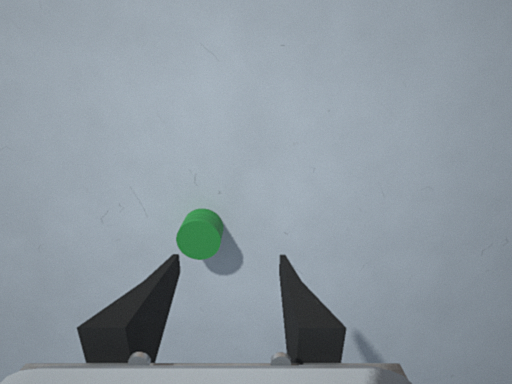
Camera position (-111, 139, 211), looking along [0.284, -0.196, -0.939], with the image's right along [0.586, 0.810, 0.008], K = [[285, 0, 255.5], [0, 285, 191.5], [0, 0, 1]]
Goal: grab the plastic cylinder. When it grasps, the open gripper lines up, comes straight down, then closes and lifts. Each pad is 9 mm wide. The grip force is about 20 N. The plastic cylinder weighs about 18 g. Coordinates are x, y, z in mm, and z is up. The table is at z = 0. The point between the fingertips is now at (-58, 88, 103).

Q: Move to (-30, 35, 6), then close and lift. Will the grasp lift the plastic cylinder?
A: No.

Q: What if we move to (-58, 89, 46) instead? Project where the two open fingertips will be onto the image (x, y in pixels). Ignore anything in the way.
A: (204, 208) and (274, 209)

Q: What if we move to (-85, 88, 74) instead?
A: (159, 195) and (245, 195)

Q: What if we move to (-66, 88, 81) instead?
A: (180, 227) and (267, 227)

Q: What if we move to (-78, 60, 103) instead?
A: (103, 264) and (203, 264)

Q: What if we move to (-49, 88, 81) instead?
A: (201, 251) and (285, 251)
